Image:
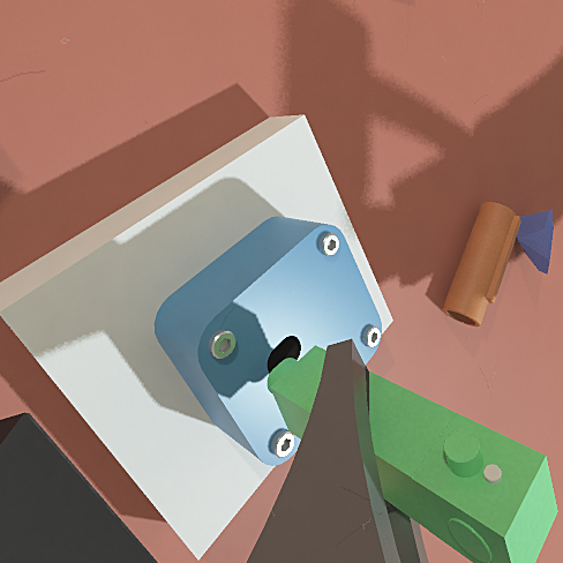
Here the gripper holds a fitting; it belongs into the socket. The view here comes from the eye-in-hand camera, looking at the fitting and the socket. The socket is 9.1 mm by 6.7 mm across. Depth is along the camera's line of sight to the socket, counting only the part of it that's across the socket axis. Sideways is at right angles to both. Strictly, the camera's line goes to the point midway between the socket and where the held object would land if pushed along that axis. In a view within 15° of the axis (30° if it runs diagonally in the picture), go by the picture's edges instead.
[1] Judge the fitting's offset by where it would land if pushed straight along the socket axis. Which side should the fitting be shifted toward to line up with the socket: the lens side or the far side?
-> the far side

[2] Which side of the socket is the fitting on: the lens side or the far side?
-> the lens side

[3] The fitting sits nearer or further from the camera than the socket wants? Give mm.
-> Nearer, 1.4 mm.

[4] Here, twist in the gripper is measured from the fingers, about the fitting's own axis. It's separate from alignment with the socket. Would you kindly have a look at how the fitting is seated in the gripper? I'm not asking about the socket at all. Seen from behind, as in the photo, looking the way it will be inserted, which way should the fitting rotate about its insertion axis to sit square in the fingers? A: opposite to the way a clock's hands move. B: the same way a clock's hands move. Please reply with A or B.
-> A

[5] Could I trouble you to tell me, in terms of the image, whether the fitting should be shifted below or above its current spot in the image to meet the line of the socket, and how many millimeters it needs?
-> Above, 3.6 mm

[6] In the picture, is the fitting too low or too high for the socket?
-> It's too low in the picture.

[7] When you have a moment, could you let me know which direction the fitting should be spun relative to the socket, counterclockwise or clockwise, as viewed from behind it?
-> Counterclockwise

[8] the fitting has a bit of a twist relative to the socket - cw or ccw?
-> cw

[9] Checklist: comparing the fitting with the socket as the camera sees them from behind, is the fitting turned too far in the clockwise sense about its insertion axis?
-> Yes
